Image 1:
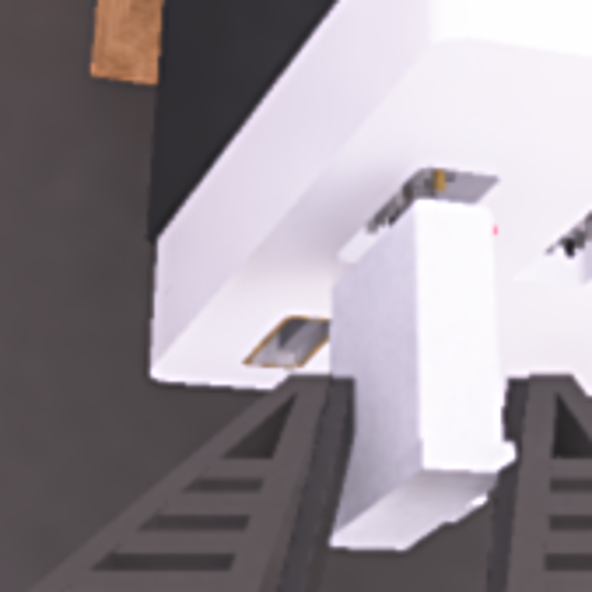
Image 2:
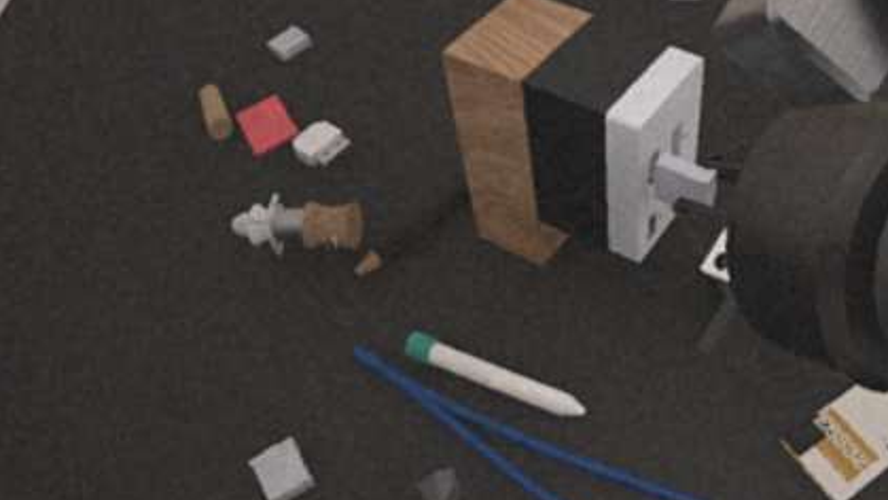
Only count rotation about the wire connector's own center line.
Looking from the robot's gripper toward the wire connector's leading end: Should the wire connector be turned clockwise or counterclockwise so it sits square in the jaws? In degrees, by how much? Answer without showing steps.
Counterclockwise, 28°
